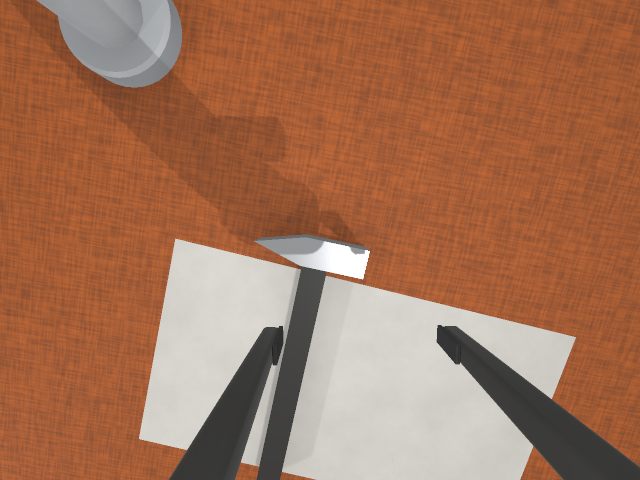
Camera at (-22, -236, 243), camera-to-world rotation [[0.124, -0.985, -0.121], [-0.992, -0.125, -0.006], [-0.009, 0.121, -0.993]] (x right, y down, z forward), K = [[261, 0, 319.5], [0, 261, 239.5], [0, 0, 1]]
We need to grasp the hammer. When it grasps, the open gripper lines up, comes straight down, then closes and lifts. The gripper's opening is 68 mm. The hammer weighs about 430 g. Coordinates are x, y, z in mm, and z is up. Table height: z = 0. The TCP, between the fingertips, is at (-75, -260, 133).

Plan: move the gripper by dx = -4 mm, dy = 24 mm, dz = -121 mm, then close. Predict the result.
A finger hits the hammer on the way in.

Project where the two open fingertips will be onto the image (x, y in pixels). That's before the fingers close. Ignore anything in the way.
(275, 271) and (351, 270)
